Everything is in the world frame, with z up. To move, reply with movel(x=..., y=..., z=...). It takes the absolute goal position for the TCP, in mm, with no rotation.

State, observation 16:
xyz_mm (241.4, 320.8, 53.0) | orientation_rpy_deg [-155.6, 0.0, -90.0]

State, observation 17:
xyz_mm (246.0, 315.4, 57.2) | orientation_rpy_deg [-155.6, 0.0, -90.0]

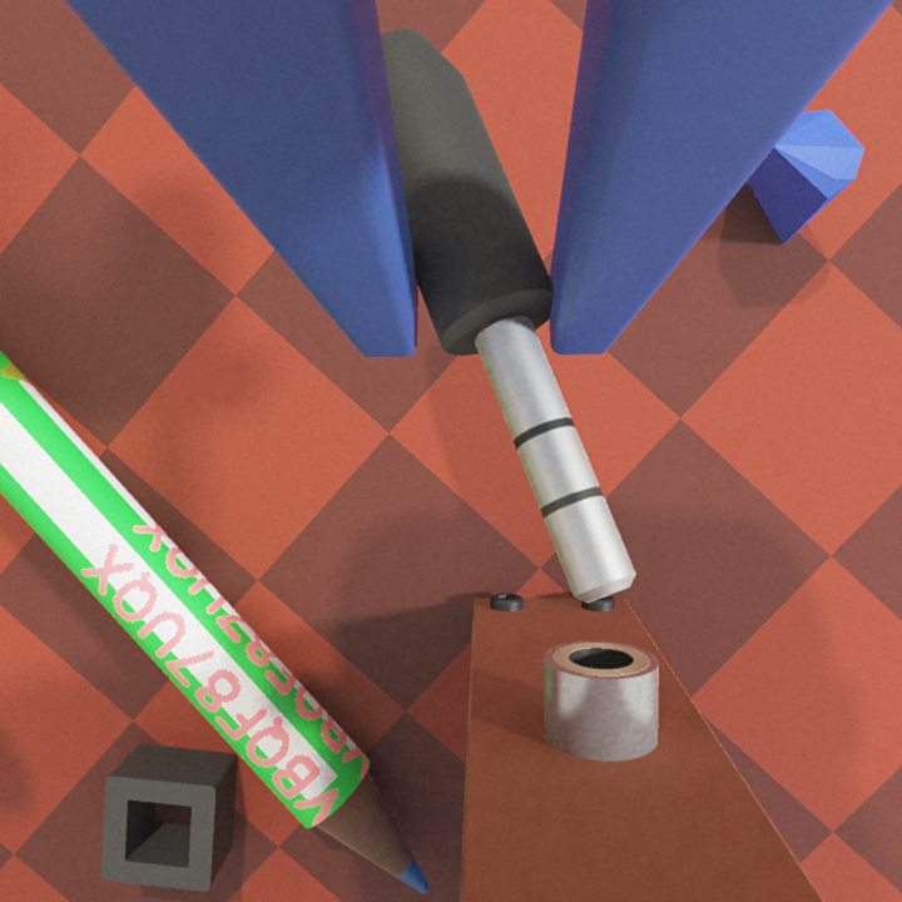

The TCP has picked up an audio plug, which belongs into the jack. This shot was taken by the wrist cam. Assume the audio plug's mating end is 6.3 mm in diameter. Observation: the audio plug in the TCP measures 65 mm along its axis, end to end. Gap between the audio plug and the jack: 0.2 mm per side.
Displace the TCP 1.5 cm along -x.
movel(x=231.0, y=315.4, z=57.2)
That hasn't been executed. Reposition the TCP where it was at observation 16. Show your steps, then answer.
Now at (246.0, 315.4, 57.2)
Move by (-4.6, 5.4, -4.2)
x: 246.0 - 4.6 = 241.4
y: 315.4 + 5.4 = 320.8
z: 57.2 - 4.2 = 53.0
Answer: movel(x=241.4, y=320.8, z=53.0)
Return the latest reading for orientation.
[-155.6, 0.0, -90.0]
